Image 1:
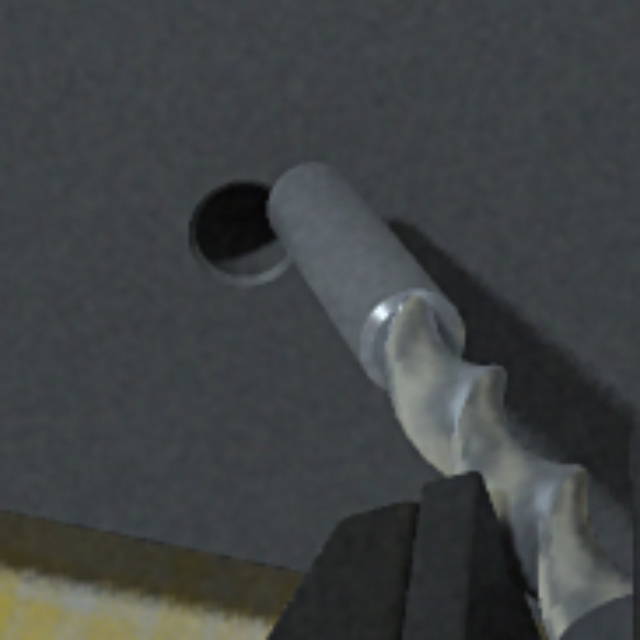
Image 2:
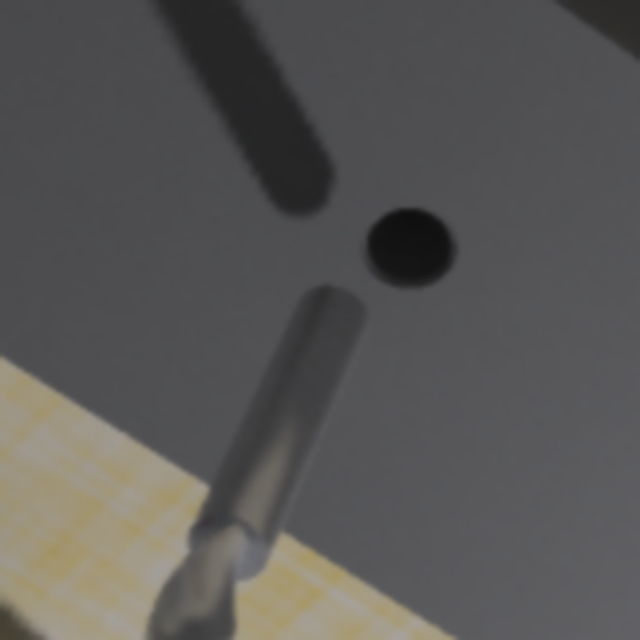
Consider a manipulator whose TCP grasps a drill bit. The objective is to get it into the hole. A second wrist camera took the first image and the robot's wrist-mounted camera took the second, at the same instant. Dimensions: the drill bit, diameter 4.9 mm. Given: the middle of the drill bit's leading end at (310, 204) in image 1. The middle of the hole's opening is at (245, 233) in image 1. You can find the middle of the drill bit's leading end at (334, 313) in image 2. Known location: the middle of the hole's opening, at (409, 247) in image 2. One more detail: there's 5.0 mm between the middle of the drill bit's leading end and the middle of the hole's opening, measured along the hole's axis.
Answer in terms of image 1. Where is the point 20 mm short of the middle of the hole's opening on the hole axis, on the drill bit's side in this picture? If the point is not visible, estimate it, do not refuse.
(240, 385)

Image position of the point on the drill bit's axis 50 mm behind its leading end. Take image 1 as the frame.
(564, 548)

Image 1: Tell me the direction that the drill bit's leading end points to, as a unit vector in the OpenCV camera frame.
[-0.35, -0.13, 0.93]

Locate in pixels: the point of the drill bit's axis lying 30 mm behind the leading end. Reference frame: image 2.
(203, 599)

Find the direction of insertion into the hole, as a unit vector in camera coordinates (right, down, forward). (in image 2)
[0.10, -0.54, 0.83]

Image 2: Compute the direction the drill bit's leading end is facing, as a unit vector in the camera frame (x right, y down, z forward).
[0.29, -0.56, 0.77]

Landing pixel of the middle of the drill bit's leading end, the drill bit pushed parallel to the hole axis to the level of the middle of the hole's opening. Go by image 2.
(338, 273)

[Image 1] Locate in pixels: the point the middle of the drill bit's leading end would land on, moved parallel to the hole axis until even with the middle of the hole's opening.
(309, 172)

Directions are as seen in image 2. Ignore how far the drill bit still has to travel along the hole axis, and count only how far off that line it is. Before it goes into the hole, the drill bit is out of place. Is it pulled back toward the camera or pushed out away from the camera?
Pushed out

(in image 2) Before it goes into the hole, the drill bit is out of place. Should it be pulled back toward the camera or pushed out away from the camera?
Pulled back

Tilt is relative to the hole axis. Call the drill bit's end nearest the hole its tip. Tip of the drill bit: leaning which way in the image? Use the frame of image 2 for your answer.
Right

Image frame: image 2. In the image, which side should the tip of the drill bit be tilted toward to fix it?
Left

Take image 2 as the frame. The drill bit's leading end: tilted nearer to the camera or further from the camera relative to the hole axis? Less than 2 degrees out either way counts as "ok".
Nearer

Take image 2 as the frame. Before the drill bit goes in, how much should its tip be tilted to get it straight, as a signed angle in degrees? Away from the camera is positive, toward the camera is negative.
+3°

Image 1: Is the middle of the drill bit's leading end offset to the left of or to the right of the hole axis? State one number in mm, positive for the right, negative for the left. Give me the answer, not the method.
+4
